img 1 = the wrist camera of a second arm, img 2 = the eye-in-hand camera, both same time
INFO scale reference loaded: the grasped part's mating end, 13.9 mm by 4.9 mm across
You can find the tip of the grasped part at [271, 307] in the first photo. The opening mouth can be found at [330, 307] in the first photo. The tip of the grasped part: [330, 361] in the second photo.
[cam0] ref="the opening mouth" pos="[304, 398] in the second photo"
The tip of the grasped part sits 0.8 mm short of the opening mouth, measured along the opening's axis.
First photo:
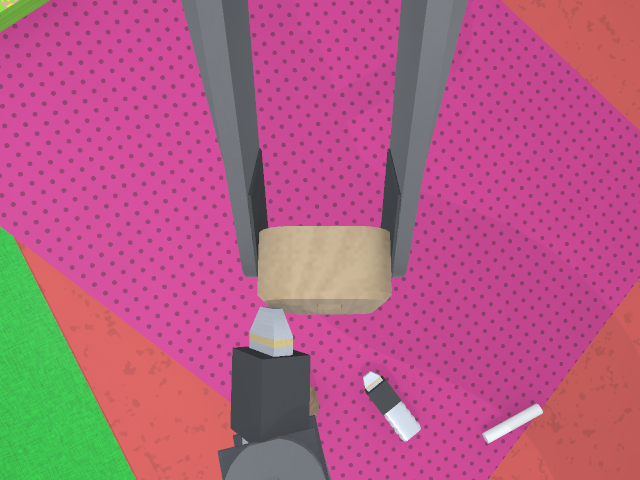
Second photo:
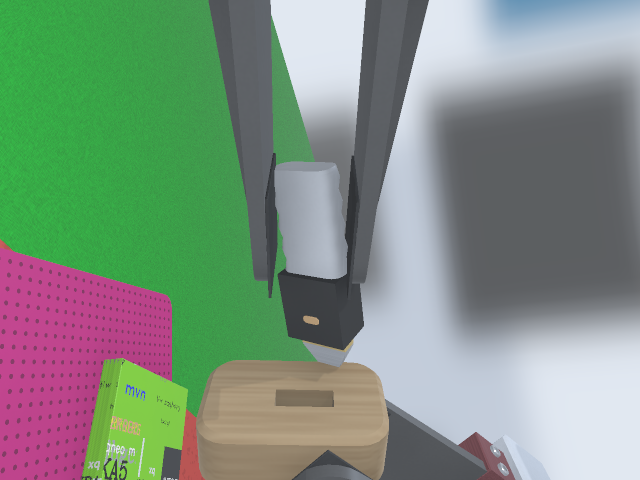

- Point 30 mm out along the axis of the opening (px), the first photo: [330, 430]
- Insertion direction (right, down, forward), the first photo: [0.00, -0.97, 0.22]
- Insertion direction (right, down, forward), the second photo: [-0.05, 0.92, 0.39]
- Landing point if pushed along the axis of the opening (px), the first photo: [271, 304]

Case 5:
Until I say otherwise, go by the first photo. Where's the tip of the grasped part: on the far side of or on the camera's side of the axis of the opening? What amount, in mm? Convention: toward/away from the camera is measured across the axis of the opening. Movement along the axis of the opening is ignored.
6.7 mm to the camera's side
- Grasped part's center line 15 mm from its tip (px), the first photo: [269, 370]
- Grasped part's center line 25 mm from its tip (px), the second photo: [319, 285]
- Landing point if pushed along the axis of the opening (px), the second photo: [330, 364]

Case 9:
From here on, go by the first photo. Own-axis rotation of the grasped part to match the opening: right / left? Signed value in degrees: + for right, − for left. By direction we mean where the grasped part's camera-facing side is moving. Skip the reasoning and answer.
-32

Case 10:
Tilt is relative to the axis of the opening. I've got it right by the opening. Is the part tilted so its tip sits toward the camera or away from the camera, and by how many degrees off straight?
Tip toward the camera, 10°

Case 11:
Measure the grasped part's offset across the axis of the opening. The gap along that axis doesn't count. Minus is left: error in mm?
-14.7 mm

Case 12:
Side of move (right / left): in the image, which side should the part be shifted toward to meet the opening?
Right

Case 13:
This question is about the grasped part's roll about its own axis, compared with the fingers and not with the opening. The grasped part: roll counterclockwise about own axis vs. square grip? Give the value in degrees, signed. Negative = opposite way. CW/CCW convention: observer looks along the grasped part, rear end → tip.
-31
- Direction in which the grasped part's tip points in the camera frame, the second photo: [0.12, 0.92, 0.38]
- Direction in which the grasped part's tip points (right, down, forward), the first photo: [0.02, -1.00, 0.06]
